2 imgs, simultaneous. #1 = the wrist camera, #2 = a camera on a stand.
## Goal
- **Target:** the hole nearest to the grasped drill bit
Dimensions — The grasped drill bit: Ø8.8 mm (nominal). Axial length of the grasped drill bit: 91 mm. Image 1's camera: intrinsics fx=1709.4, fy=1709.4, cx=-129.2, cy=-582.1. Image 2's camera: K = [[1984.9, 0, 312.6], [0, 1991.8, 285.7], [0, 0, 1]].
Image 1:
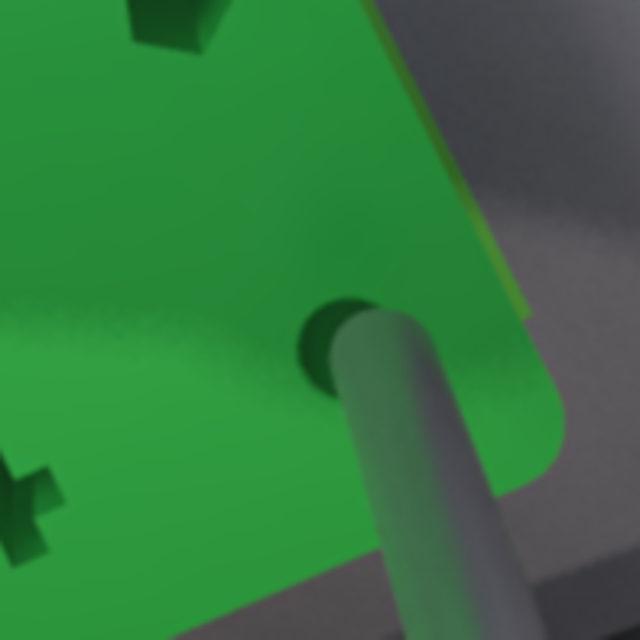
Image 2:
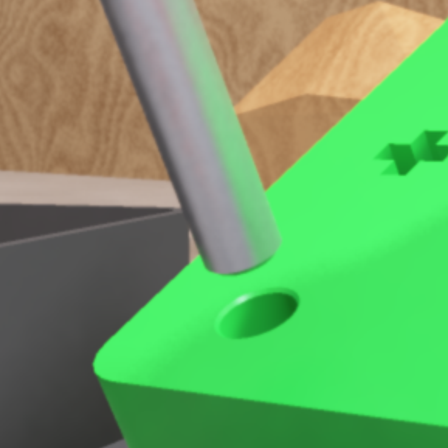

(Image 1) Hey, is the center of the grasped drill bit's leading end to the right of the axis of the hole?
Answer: yes
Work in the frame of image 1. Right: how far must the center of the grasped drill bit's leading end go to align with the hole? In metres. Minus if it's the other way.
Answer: -0.0023
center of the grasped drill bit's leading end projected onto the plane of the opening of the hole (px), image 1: [360, 295]
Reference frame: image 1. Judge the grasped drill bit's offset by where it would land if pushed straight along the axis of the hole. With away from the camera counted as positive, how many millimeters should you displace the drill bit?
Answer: 4.7 mm
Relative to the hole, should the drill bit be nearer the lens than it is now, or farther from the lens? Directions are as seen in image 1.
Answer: Farther
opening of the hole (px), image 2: [257, 312]
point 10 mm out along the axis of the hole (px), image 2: [227, 236]
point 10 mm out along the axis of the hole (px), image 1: [376, 421]
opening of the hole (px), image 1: [353, 353]
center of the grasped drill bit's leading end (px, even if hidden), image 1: [382, 354]
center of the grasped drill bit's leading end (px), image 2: [245, 258]
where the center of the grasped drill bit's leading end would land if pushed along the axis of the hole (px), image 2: [272, 330]
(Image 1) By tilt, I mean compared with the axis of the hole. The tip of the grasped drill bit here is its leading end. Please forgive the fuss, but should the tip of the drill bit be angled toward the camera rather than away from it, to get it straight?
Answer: No
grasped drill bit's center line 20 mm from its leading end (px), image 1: [437, 520]
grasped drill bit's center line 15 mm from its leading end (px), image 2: [198, 134]
